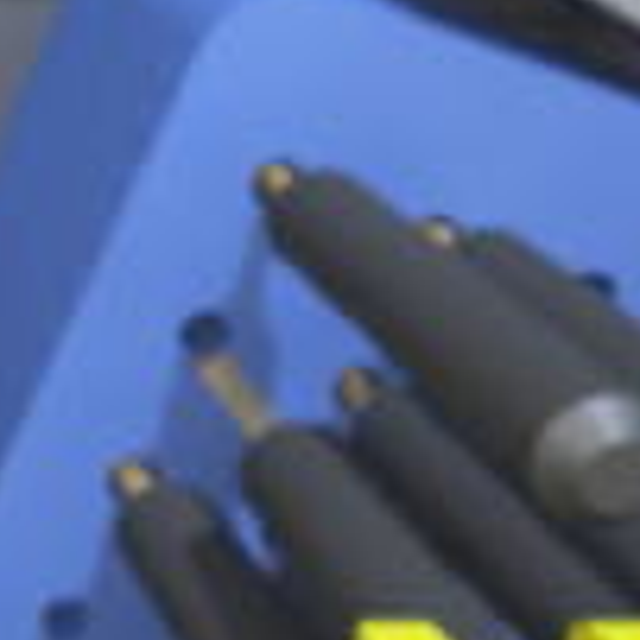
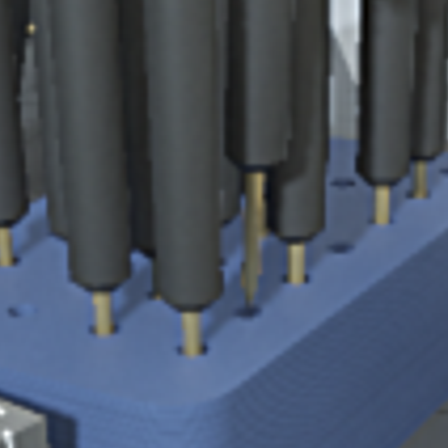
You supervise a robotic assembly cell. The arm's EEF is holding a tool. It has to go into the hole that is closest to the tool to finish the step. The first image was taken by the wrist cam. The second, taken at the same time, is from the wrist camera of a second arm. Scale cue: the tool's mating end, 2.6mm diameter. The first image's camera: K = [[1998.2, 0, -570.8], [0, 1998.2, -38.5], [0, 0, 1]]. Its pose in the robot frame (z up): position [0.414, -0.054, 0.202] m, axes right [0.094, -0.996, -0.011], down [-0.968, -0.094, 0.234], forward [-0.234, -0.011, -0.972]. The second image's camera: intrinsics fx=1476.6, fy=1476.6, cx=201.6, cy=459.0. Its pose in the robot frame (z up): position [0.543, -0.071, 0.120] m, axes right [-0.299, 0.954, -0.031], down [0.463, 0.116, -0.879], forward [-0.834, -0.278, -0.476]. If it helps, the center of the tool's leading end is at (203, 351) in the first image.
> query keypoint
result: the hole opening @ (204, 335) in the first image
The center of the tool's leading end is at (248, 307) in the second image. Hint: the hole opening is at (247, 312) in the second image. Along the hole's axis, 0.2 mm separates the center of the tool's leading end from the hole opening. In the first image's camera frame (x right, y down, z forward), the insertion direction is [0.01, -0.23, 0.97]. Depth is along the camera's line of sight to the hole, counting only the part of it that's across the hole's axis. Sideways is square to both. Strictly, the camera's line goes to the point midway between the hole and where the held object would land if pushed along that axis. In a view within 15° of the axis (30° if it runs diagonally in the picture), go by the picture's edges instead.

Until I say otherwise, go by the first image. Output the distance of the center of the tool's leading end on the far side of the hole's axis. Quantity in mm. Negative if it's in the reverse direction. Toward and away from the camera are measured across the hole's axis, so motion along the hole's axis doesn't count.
1.1
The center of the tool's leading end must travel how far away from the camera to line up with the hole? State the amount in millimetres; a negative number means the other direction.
-1.1
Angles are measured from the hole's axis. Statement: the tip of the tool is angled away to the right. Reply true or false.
true
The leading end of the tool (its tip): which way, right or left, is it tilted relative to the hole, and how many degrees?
Right, 2°
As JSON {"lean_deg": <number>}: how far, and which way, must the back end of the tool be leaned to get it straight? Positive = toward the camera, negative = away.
{"lean_deg": -3}
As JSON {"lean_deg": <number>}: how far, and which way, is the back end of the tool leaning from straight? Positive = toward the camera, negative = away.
{"lean_deg": 3}
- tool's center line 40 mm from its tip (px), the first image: (376, 579)
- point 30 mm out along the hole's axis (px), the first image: (349, 500)
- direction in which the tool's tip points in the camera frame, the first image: [0.07, -0.21, 0.97]
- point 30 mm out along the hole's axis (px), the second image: (243, 114)
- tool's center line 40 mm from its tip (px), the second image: (260, 40)
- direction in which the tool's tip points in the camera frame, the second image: [-0.02, 0.86, 0.50]
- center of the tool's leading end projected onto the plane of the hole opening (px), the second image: (248, 308)
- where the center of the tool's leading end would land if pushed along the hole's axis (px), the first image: (203, 350)
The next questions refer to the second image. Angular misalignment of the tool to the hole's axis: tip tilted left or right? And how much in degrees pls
left, 3°
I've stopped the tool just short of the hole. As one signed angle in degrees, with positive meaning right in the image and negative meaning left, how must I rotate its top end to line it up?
-3°
